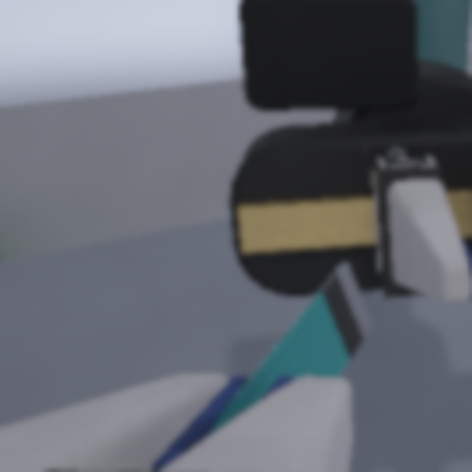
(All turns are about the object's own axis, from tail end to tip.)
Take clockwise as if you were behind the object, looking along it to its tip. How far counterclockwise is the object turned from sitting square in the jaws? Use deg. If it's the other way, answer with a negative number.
+19
